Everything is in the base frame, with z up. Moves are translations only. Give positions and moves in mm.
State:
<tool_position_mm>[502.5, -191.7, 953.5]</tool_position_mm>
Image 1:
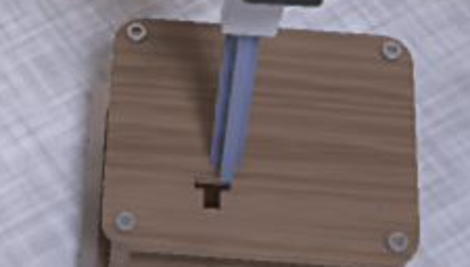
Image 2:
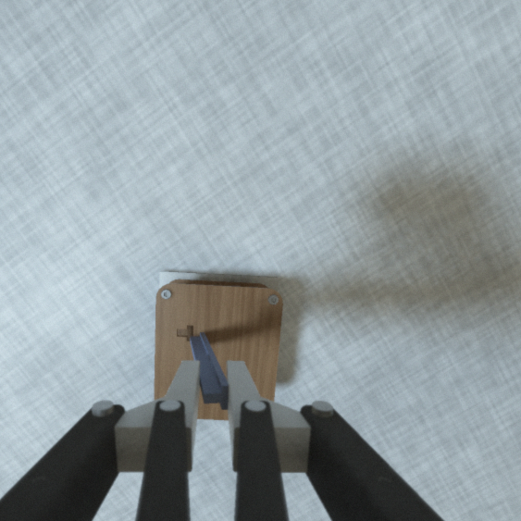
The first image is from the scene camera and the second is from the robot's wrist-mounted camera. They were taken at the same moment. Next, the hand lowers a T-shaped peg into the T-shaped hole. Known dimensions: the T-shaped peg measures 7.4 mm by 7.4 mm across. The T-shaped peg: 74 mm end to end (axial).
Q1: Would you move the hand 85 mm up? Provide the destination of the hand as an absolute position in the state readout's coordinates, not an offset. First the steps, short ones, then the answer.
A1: Now at [502.5, -191.7, 953.5]
Move by [0.0, 0.0, 85.0]
x: 502.5 + 0.0 = 502.5
y: -191.7 + 0.0 = -191.7
z: 953.5 + 85.0 = 1038.5
Answer: [502.5, -191.7, 1038.5]
